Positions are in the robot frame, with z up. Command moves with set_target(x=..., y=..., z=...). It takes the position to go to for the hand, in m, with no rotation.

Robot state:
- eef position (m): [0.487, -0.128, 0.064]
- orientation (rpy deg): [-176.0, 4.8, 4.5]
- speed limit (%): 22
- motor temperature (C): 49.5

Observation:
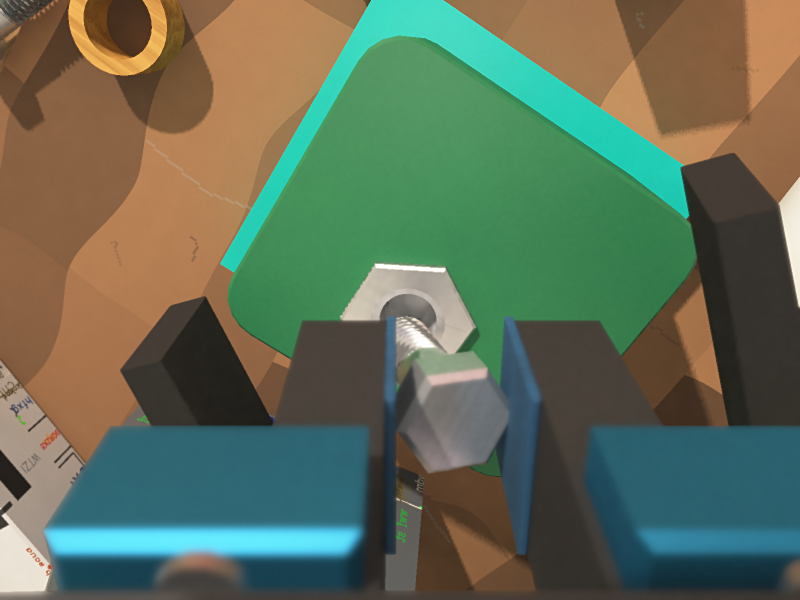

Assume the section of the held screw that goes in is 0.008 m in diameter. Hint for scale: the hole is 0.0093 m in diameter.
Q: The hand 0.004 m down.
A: set_target(x=0.487, y=-0.128, z=0.060)
